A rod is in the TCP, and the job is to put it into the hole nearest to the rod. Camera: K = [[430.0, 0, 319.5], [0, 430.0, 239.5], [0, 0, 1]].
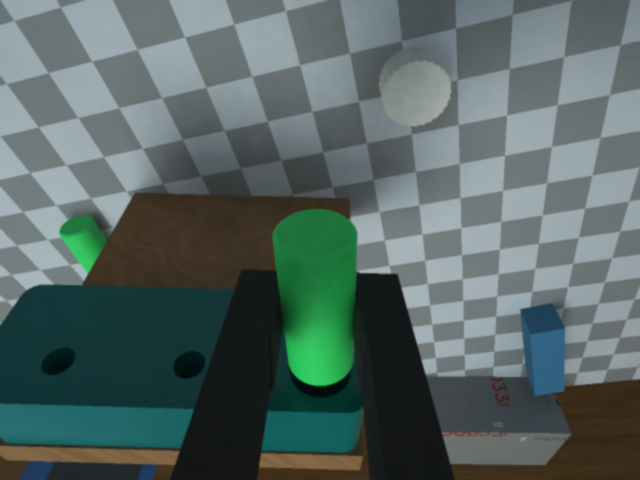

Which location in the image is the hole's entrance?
(320, 368)

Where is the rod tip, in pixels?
(320, 358)

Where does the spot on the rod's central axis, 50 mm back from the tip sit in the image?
(316, 263)

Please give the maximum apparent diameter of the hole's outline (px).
63 px

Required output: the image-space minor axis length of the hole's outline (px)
56 px

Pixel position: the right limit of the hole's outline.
(351, 369)

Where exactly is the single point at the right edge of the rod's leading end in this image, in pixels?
(350, 358)

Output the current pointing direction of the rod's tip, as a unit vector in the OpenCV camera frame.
[0.03, 0.77, 0.63]

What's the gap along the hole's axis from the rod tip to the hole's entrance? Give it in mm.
9.0 mm

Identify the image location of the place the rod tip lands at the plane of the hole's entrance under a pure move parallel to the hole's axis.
(320, 370)

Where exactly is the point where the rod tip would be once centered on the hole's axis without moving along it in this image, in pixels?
(320, 355)

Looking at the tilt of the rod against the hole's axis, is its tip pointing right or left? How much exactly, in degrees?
Right, 3°

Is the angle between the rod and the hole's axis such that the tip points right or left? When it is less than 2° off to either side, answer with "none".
Right

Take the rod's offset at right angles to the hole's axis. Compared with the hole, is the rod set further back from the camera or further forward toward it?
Further forward

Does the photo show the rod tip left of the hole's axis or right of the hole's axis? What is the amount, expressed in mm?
Right, 0.1 mm

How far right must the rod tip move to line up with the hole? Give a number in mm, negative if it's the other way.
-0.1

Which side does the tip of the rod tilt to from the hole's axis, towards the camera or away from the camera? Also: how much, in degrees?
Towards, 3°
